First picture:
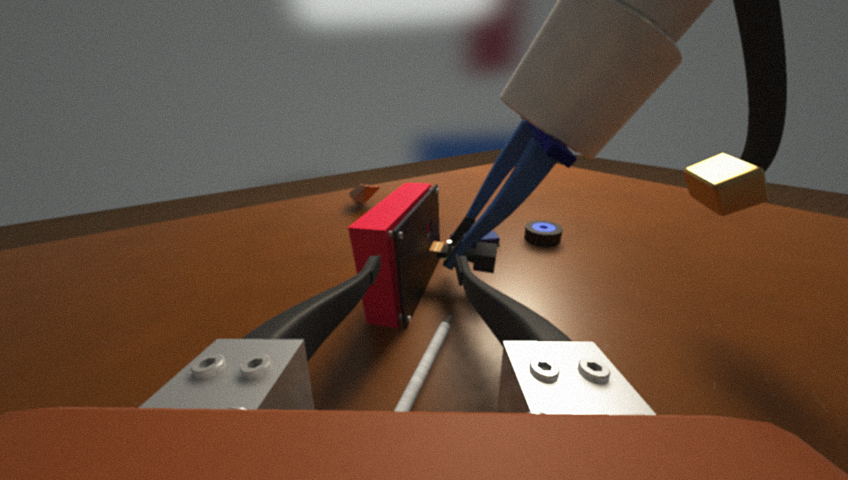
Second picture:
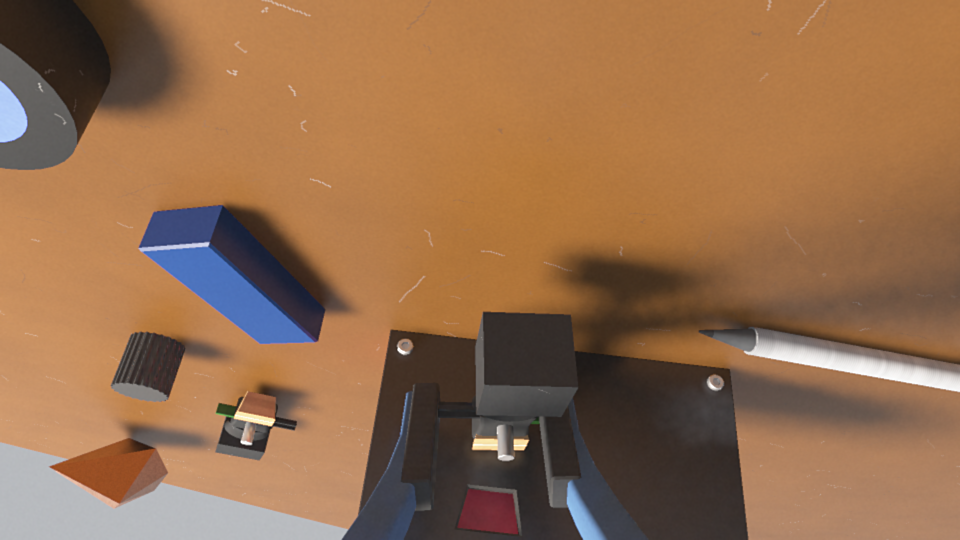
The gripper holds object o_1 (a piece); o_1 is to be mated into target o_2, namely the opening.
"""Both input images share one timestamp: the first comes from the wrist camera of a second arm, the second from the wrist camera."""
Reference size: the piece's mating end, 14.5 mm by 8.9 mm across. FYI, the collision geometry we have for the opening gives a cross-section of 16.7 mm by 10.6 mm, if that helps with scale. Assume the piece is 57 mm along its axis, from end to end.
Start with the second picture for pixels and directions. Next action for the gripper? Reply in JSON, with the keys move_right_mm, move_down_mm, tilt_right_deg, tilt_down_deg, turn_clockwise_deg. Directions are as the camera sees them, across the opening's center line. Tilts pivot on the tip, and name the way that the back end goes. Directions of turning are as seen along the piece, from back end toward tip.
{"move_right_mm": -2.1, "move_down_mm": 20.2, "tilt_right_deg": -1, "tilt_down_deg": 2, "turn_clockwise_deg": 6}
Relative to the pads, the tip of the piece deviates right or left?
Left
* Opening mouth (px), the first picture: [429, 229]
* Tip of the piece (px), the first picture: [431, 249]
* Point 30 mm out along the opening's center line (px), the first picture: [463, 231]
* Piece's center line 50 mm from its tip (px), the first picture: [487, 257]
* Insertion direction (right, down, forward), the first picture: [-0.96, -0.08, 0.28]
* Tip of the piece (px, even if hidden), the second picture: [497, 435]
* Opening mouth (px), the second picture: [490, 509]
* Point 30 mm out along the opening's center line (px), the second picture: [502, 486]
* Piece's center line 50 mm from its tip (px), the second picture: [524, 362]
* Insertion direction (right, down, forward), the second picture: [-0.08, 0.50, 0.86]
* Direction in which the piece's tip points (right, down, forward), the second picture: [-0.10, 0.53, 0.84]
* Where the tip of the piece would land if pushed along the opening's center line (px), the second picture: [497, 436]
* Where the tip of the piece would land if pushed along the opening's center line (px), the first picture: [430, 249]
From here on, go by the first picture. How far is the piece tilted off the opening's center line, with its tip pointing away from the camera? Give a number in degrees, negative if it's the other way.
-1
